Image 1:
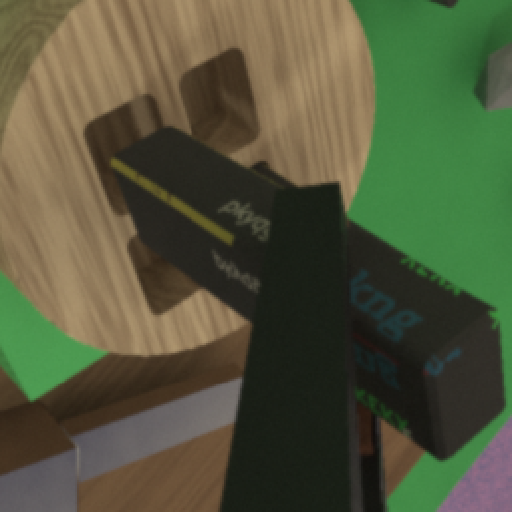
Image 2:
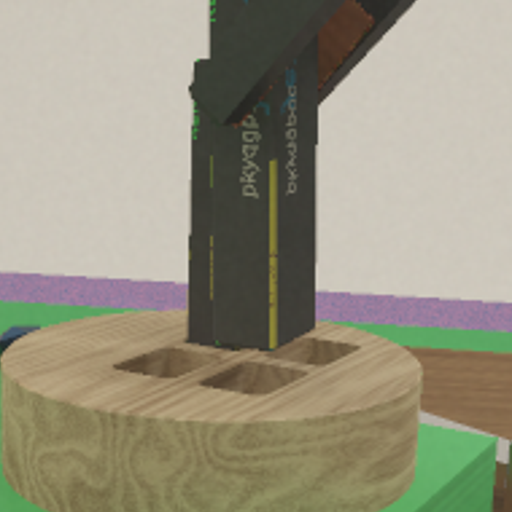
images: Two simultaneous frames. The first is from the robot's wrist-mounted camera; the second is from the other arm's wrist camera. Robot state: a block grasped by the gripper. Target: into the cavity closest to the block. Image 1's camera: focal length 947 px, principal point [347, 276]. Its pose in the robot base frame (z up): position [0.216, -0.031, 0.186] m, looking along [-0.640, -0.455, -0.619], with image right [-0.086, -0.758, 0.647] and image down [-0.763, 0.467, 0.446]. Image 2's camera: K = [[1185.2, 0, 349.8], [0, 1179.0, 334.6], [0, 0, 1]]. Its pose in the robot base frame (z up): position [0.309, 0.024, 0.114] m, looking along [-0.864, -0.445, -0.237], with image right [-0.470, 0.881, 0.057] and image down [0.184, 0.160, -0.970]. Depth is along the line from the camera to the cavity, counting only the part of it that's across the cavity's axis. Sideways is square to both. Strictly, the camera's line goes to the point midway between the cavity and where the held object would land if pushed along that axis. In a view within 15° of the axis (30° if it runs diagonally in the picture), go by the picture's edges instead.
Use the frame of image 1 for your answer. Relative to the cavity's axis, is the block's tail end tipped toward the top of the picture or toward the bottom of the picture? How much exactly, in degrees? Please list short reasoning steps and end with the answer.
Tip at [155, 184]
50 mm back along its center line: [354, 313]
If it were straight, that would be at [349, 328]
The difference has a component of 14.9 px toward the top of the picture
At about 7.51 px/mm, that's 14.9 / 7.51 = 2.0 mm
Its tail end leans asin(2.0 / 50) = 2° that way, so its tip points toward the bottom of the picture
Answer: up, 2°
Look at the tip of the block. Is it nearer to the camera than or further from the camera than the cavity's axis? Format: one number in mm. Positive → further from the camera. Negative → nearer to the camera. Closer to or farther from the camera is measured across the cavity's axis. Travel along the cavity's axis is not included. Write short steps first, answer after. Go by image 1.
Image 1: tip at [155, 184], cavity at [133, 156]
Image 2: tip at [265, 337], cavity at [254, 378]
Let g be the gap along the axis, d the offset away from image 1's camera, and s the offset downward in image 1
s ≈ 1.6 mm
In image 1 it looks 5.5 mm out along the axis: 0.61 g + 0.8 d - 0.01 s = 5.5
In image 2 it looks 7.5 mm out along the axis: 0.96 g + 0.28 d = 7.5
Solving: g = 7.5 mm, d = 1.2 mm
Answer: 1.2
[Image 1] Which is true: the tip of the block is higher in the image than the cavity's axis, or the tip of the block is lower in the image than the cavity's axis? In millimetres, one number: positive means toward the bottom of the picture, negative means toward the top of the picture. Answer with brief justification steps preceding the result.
Tip at [155, 184], cavity at [133, 156]
Gap along the axis ≈ 7.5 mm
Pushed straight in, it lands at [132, 167]
Its miss has a component of 9.4 px toward the bottom of the picture
Scale that way ≈ 5.86 px/mm
Offset = 9.4 / 5.86 = 1.6 mm
Answer: 1.6
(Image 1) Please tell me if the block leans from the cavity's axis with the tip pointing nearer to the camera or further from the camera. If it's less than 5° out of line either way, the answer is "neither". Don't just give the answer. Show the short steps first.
If it were straight, the block would be seen about 39° from end-on
It's seen about 38° from end-on
Its tail end leans 39 - 38 = 1° nearer to the camera, so its tip points further from the camera
Answer: neither
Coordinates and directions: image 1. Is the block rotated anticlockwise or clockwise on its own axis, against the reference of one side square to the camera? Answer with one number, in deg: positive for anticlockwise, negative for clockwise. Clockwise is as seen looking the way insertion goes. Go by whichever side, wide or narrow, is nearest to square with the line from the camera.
-32
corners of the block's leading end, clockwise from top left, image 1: [111, 158], [168, 126], [194, 208], [142, 240]
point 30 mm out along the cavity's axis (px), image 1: [234, 229]
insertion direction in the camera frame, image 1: [-0.65, -0.45, 0.62]
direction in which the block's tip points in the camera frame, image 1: [-0.66, -0.41, 0.63]
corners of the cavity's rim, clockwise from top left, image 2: [193, 384], [247, 360], [312, 372], [262, 397]
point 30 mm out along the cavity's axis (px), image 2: [261, 215]
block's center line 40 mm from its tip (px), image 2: [265, 116]
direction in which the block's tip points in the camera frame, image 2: [-0.02, 0.97, 0.26]
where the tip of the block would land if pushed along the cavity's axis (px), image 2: [263, 376]
